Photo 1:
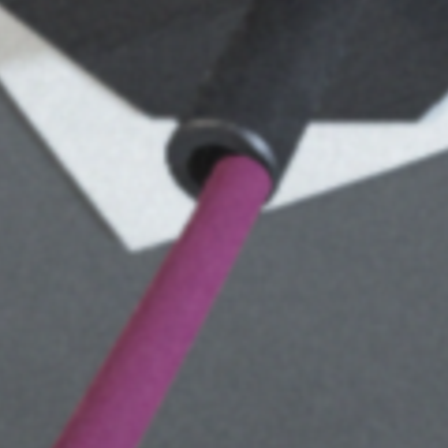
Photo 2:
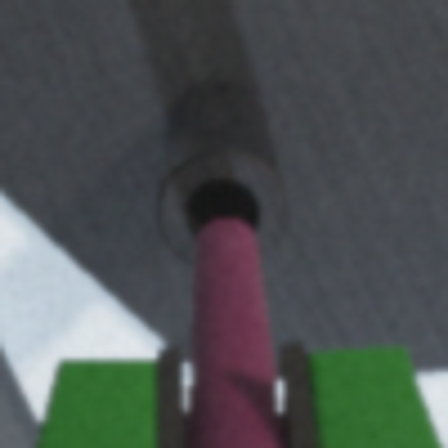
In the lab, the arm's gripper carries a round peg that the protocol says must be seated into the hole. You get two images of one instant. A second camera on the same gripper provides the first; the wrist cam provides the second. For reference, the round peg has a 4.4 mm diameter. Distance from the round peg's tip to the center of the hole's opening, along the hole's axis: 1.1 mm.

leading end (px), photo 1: [242, 179]
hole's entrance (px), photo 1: [219, 171]
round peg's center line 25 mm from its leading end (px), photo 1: [108, 422]
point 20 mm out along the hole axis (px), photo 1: [115, 353]
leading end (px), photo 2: [225, 247]
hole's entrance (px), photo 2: [222, 213]
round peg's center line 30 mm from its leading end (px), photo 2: [233, 382]
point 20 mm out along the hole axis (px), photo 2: [225, 286]
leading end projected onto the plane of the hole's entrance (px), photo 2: [225, 244]
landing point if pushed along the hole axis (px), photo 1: [247, 170]
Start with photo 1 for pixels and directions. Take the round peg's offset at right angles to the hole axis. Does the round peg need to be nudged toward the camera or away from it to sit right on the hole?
Away from it
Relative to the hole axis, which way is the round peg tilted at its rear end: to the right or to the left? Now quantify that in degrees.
0°
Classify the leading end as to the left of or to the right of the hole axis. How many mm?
right, 1.9 mm
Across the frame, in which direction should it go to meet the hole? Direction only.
left
